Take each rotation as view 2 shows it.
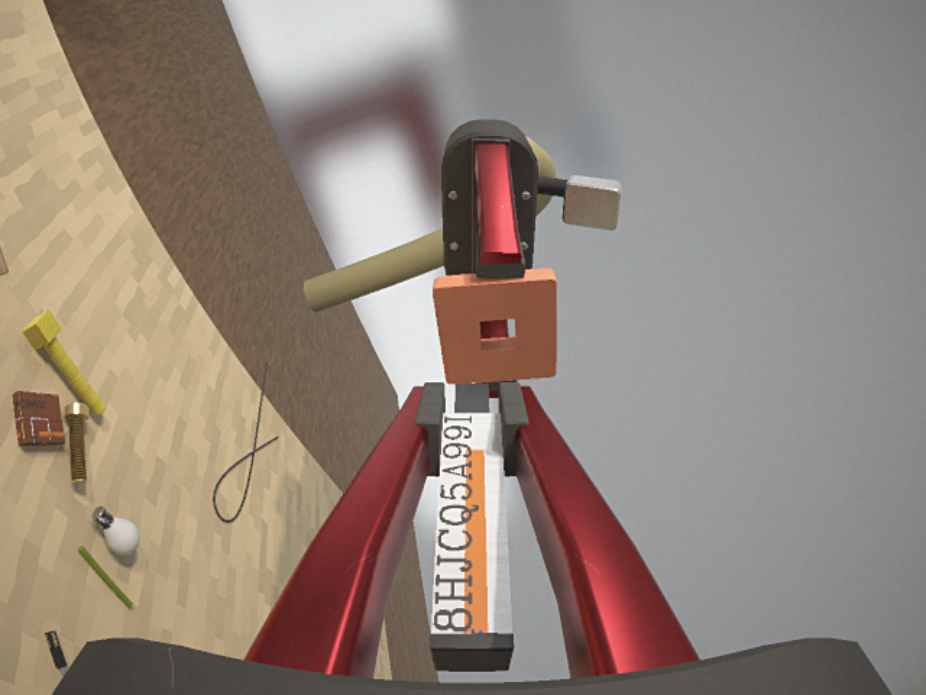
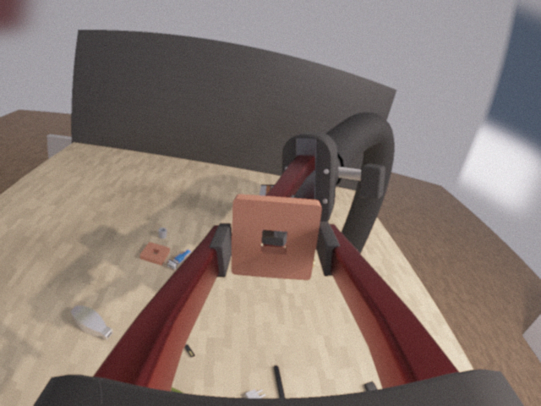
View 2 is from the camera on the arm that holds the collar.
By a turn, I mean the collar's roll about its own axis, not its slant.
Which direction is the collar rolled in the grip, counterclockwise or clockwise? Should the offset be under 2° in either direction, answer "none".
Clockwise

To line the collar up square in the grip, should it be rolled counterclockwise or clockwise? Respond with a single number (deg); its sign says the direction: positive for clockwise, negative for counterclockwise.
-5
